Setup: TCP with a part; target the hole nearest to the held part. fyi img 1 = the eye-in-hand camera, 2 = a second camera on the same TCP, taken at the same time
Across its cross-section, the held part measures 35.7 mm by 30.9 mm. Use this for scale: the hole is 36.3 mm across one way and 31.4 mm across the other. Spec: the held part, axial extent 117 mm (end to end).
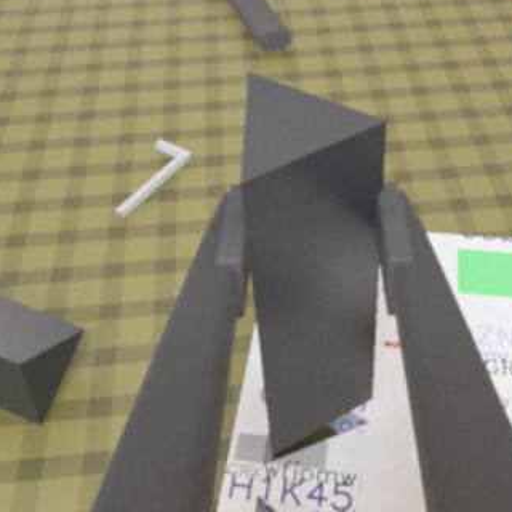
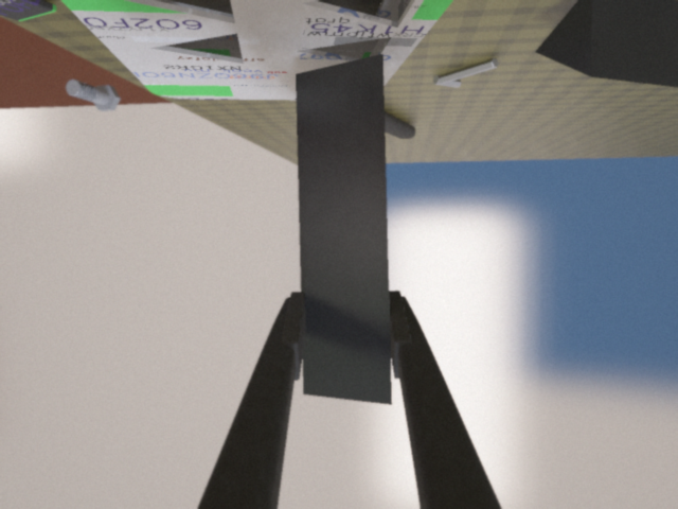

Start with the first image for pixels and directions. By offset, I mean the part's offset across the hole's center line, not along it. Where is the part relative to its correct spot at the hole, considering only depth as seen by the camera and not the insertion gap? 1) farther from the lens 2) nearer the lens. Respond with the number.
1
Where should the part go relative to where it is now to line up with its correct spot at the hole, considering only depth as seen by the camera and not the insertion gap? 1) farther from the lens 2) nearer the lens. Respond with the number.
2
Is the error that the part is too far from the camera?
Yes
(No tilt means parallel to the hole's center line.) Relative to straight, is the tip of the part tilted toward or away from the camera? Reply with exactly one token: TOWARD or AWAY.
AWAY
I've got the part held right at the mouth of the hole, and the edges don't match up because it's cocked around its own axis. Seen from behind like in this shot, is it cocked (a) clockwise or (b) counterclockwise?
b
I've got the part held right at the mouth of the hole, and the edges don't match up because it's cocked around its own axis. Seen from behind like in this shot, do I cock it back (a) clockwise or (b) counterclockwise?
a
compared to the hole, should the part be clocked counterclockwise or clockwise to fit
clockwise
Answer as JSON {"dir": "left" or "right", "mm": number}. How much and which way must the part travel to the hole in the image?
{"dir": "left", "mm": 1}
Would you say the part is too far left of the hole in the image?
No
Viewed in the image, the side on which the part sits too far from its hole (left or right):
Right
